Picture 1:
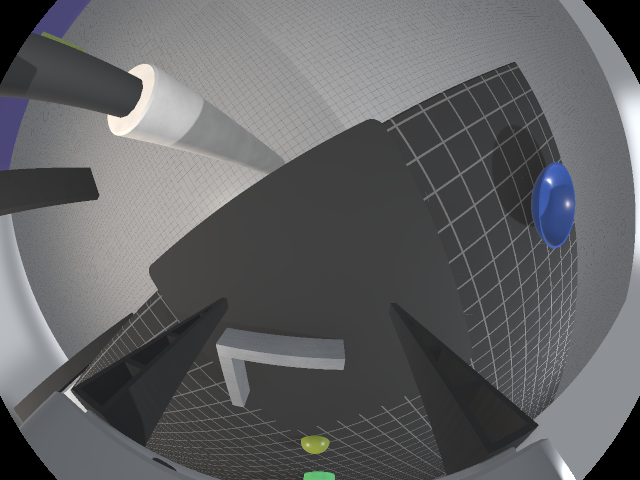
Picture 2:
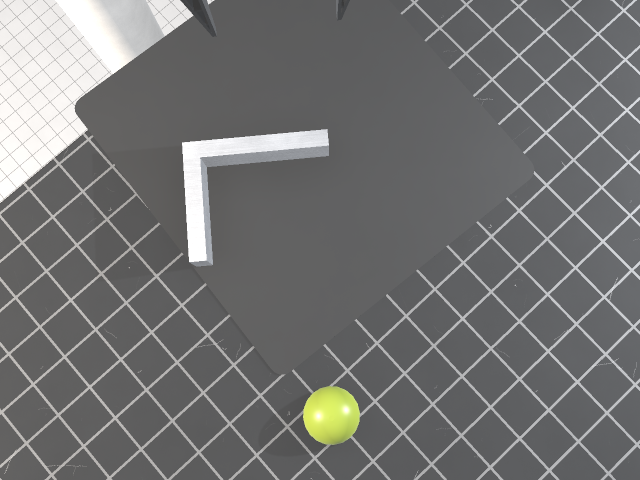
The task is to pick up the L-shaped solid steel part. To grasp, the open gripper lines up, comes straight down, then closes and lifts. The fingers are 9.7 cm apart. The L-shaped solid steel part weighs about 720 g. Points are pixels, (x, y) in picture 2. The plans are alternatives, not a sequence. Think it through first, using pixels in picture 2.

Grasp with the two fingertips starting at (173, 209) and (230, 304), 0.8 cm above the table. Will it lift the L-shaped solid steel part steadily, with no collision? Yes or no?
Way in: clear.
The fingers overlap it by 2.2 cm from their tips.
They meet a corner or a slope.
That's too steep for friction to hold.
Answer: No

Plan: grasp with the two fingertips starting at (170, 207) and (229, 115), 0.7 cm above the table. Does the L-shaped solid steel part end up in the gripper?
Way in: clear.
The fingers overlap it by 2.3 cm from their tips.
They meet a corner or a slope.
That's too steep for friction to hold.
Answer: No
